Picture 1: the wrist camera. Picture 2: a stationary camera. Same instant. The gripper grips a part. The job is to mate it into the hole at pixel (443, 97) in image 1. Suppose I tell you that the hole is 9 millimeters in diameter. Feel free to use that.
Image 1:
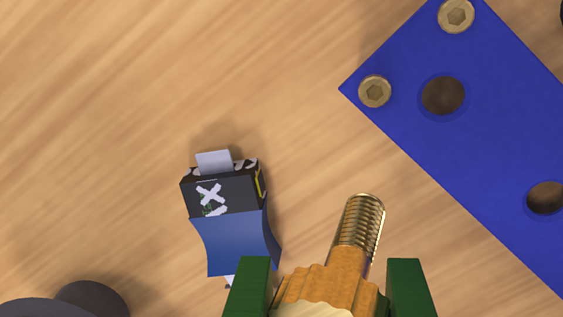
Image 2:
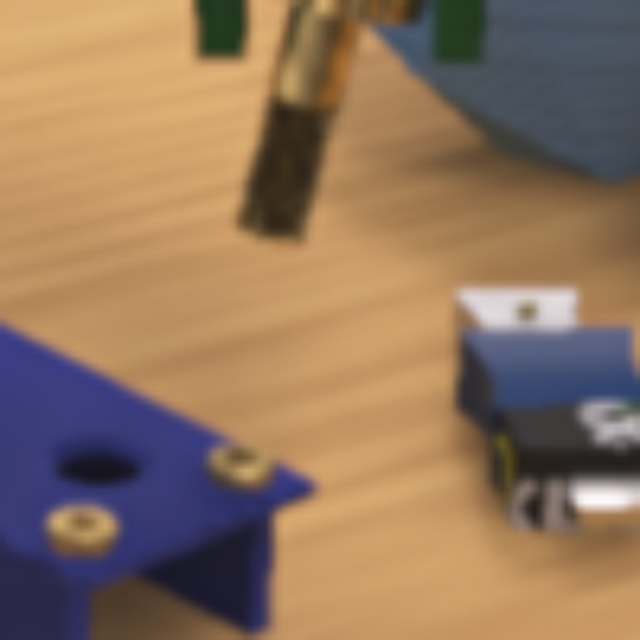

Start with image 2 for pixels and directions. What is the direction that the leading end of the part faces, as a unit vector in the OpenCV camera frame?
[-0.24, 0.94, 0.23]
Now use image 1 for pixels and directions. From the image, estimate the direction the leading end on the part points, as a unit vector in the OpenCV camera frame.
[0.31, -0.55, 0.78]
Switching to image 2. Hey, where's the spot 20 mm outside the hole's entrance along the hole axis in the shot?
(103,281)
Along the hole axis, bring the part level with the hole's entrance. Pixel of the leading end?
(260,397)
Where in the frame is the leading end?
(268,234)
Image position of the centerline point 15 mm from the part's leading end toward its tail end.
(304,97)
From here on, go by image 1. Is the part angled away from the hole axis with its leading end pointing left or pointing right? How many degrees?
13° right
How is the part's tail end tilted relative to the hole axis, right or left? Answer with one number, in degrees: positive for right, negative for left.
-13
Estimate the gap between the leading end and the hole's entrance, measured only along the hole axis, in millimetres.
18.7
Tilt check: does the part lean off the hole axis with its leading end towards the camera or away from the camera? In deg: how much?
6° towards
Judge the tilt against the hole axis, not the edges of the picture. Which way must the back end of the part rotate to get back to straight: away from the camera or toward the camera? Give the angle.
Toward the camera, 6°
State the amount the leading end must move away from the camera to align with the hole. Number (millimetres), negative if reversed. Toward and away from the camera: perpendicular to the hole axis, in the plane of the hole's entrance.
-12.2
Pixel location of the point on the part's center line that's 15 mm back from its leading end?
(349,261)
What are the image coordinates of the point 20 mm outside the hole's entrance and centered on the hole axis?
(460,134)
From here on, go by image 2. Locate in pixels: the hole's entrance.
(98,460)
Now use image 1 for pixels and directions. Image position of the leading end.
(365,207)
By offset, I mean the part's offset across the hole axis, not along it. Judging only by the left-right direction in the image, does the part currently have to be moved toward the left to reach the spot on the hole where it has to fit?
No
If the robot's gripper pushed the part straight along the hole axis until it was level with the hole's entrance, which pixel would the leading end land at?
(364,166)
